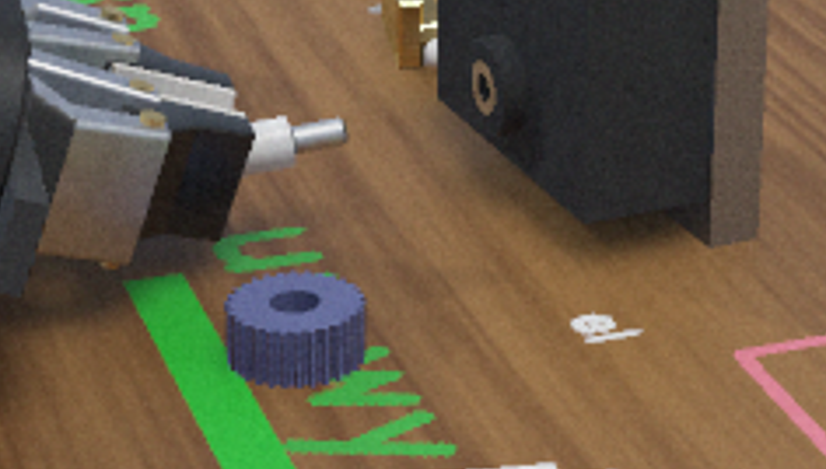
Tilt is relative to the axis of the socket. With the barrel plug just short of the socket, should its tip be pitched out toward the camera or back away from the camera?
Back away from the camera
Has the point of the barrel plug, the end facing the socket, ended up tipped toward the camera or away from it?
Toward the camera
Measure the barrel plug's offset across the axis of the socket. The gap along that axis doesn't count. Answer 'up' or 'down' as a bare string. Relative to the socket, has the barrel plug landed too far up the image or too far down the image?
down
